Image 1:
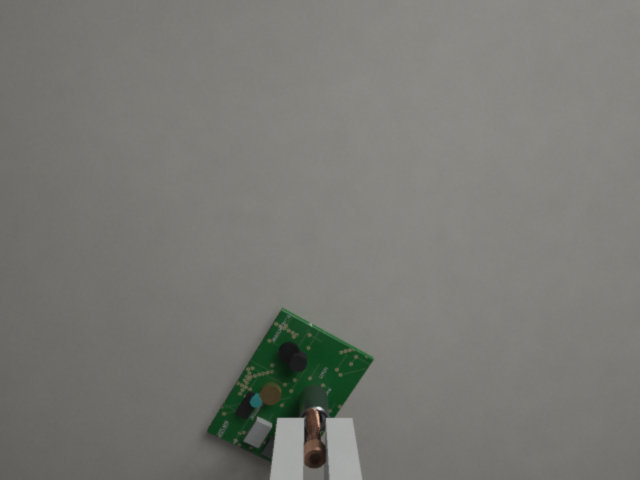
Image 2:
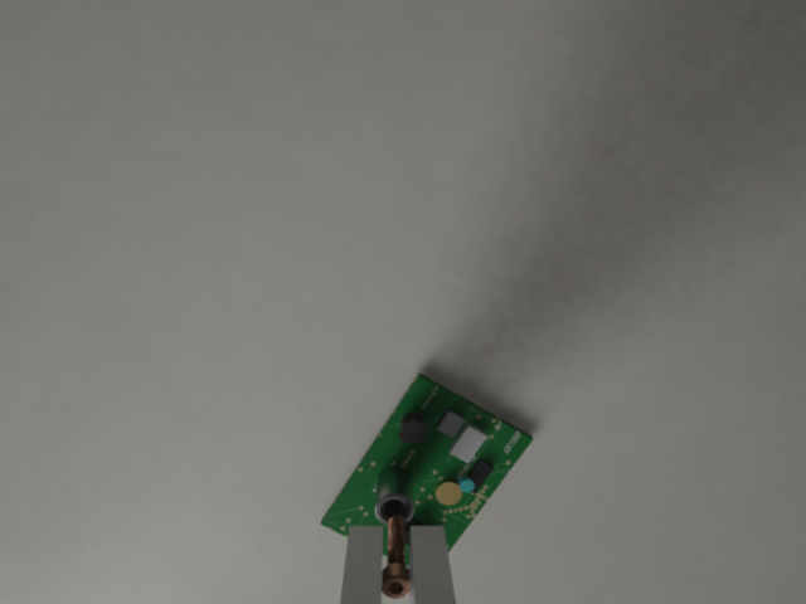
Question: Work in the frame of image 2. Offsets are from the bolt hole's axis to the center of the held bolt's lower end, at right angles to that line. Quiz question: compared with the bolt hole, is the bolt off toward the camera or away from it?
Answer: Away from it
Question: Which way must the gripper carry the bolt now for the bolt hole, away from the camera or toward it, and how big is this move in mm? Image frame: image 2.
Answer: Toward the camera, 3 mm.
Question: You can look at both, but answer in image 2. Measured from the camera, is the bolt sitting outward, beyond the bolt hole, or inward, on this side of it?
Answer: Outward
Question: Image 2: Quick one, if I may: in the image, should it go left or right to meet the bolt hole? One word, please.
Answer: left
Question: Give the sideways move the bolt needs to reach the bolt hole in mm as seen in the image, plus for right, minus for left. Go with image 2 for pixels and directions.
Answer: -1 mm
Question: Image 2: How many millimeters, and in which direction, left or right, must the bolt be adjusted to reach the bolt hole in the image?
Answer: 1 mm, left
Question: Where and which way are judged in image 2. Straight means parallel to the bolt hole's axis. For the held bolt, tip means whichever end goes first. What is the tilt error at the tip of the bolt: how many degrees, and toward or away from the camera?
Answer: 2° toward the camera
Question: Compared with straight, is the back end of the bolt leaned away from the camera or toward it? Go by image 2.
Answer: Away from the camera
